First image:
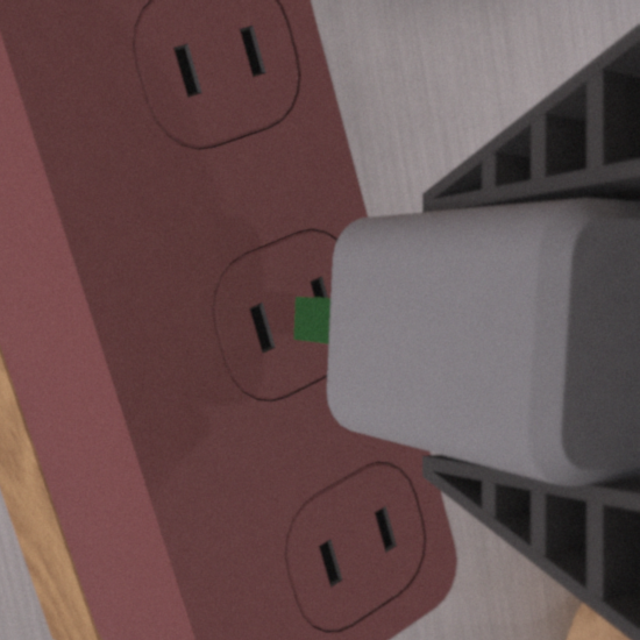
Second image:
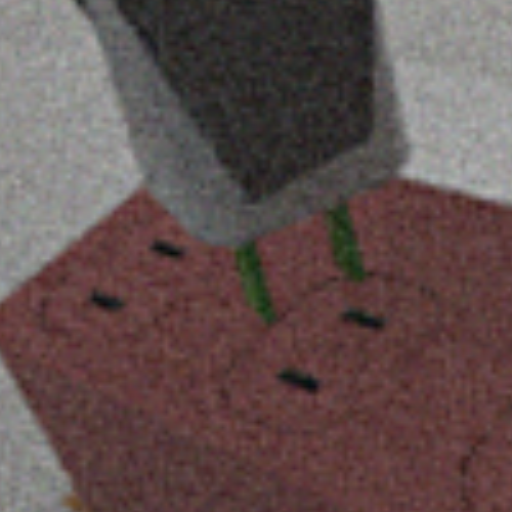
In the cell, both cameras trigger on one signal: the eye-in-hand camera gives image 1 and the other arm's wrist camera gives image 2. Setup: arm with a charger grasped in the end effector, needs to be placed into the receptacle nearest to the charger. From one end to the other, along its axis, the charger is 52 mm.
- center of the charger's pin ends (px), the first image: (334, 318)
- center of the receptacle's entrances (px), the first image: (292, 314)
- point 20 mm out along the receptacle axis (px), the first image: (390, 312)
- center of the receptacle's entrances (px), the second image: (331, 348)
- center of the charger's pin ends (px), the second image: (307, 295)
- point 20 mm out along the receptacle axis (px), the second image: (284, 228)
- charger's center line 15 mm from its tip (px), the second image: (280, 192)
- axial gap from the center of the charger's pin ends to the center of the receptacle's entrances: 9 mm
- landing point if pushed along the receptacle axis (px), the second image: (328, 346)
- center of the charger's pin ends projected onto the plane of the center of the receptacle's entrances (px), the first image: (293, 318)
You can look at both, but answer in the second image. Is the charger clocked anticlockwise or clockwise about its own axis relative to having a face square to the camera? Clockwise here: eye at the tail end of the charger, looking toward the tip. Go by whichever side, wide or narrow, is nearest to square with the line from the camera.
anticlockwise
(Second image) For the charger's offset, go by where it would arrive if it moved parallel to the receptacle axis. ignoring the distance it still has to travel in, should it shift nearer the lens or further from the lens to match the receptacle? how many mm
nearer the lens, 1 mm
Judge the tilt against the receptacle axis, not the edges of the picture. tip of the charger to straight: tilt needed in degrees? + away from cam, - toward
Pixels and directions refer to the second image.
+5°
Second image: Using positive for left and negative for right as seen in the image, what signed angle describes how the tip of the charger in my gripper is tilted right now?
6°
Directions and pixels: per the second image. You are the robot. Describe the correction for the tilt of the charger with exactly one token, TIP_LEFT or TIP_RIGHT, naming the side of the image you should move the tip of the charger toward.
TIP_RIGHT
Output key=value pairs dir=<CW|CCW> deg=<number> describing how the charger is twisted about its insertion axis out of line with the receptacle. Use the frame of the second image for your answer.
dir=CW deg=20
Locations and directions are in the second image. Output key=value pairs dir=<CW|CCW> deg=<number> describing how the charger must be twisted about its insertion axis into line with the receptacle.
dir=CCW deg=20
